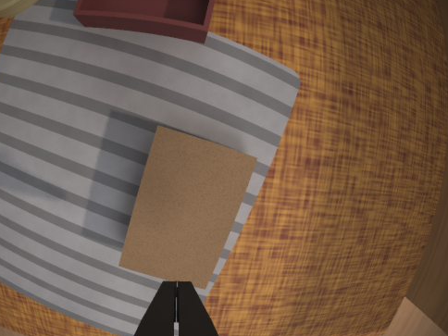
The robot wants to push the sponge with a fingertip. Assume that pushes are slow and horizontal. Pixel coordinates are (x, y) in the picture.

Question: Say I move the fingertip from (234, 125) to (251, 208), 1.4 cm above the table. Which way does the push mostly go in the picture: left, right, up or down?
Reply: down

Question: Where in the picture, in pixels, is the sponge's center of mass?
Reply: (183, 209)

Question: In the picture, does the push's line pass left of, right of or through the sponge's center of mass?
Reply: Right of it

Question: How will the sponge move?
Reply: It slides, and turns clockwise by about 35° (seen from above).
